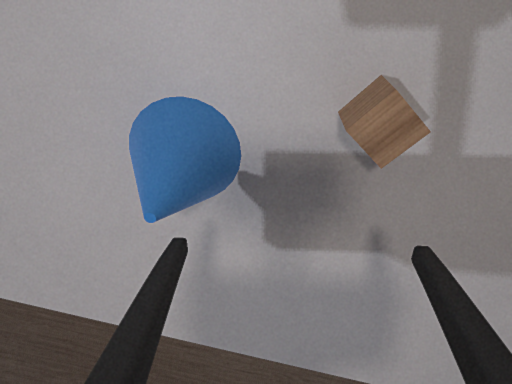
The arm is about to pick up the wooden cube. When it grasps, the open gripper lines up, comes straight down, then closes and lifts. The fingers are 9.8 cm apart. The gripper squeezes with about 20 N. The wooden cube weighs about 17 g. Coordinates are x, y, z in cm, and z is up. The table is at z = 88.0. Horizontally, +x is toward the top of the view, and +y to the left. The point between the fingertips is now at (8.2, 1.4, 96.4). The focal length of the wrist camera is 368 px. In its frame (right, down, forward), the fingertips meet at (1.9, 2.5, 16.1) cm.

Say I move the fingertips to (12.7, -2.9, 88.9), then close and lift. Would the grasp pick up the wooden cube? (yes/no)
no

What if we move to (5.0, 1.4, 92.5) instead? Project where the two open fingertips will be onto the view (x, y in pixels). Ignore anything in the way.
(207, 246) and (379, 252)

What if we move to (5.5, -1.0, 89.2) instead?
(252, 209) and (406, 214)

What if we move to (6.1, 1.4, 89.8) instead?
(213, 205) and (371, 210)

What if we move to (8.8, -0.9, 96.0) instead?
(241, 231) and (468, 238)
